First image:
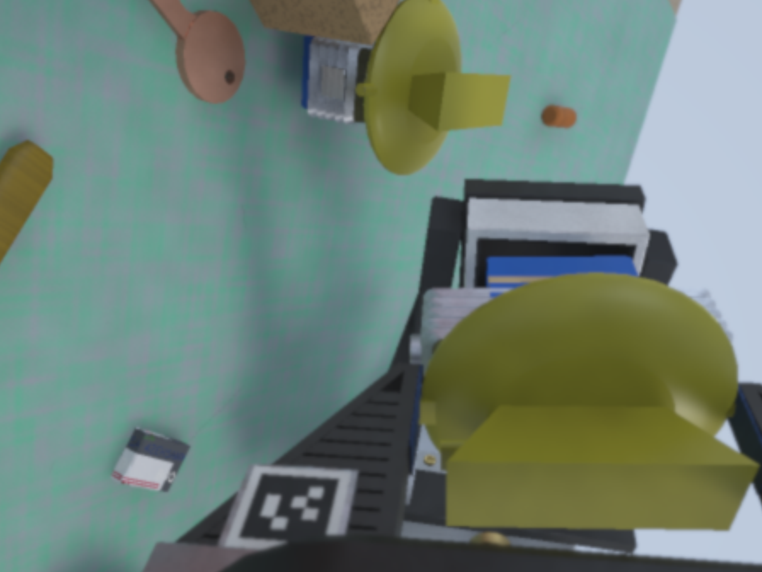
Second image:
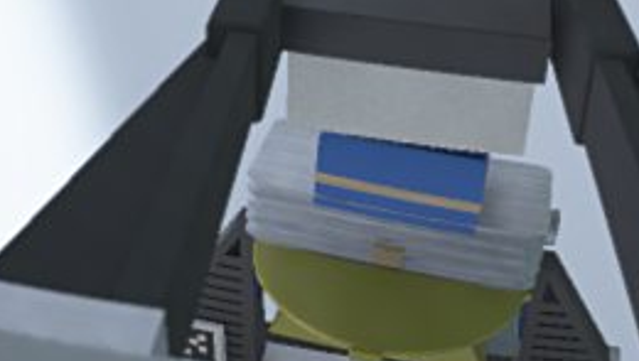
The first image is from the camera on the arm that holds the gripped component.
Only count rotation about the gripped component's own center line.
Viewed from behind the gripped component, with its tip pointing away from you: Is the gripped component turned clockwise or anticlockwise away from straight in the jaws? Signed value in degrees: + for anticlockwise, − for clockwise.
2
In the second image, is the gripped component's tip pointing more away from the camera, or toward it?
toward
